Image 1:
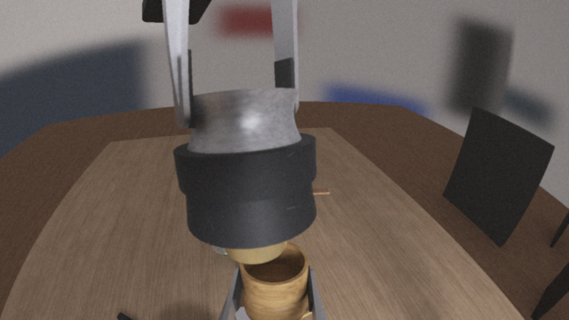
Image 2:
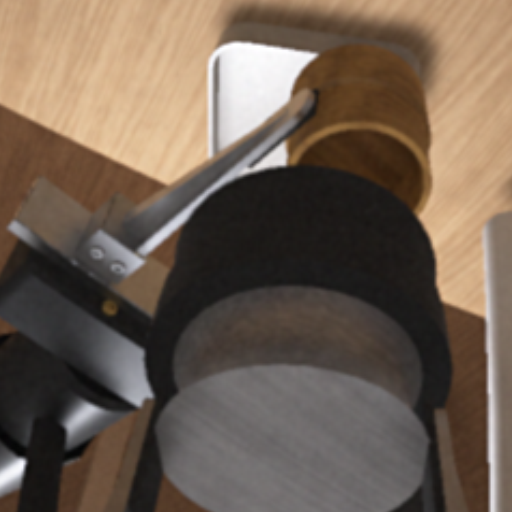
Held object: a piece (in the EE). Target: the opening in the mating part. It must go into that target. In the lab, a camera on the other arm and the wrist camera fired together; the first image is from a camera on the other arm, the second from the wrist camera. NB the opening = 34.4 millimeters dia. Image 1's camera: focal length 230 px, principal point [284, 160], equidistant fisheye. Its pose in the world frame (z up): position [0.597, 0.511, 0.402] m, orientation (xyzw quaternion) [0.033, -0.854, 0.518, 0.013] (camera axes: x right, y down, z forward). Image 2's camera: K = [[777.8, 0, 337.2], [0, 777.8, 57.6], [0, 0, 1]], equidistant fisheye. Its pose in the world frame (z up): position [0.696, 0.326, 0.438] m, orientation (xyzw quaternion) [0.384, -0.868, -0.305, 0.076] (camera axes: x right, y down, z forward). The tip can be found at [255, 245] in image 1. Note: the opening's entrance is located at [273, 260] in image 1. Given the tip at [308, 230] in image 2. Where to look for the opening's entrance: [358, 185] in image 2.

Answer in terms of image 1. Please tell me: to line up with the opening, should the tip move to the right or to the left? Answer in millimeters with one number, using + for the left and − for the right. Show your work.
Tip at [255, 245], opening at [273, 260]
Gap along the axis ≈ 17.5 mm
Pushed straight in, it lands at [257, 270]
Its miss has a component of 16.6 px to the left
Scale that way ≈ 1.86 px/mm
Offset = 16.6 / 1.86 = 8.9 mm
=> -8.9

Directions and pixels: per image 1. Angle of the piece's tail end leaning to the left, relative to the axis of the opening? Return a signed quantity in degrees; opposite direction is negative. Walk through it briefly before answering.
Tip at [255, 245]
50 mm back along its center line: [244, 141]
If it were straight, that would be at [249, 143]
The difference has a component of 5.4 px to the left
At about 2.48 px/mm, that's 5.4 / 2.48 = 2.2 mm
Its tail end leans asin(2.2 / 50) = 3° that way, so its tip points to the right
=> 3

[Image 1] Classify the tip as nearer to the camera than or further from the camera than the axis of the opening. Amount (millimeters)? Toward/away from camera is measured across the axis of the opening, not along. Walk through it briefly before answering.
Image 1: tip at [255, 245], opening at [273, 260]
Image 2: tip at [308, 230], opening at [358, 185]
Let g be the gap along the axis, d the offset away from image 1's camera, and s the offset to the right in image 1
s ≈ -8.9 mm
In image 1 it looks 7.3 mm out along the axis: 0.74 g + 0.67 d + 0.03 s = 7.3
In image 2 it looks 10.7 mm out along the axis: 0.59 g - 0.63 d + 0.51 s = 10.7
Solving: g = 17.4 mm, d = -7.9 mm
=> nearer, 7.9 mm

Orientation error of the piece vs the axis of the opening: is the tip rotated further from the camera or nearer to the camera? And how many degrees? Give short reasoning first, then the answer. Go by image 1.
If it were straight, the piece would be seen about 52° from end-on
It's seen about 56° from end-on
Its tail end leans 56 - 52 = 4° further from the camera, so its tip points nearer to the camera
=> nearer, 4°
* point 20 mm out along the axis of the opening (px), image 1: [272, 231]
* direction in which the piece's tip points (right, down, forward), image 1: [0.05, 0.97, 0.24]
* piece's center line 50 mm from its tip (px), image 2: [297, 379]
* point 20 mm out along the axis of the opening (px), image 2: [358, 234]
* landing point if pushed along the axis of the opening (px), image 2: [311, 187]
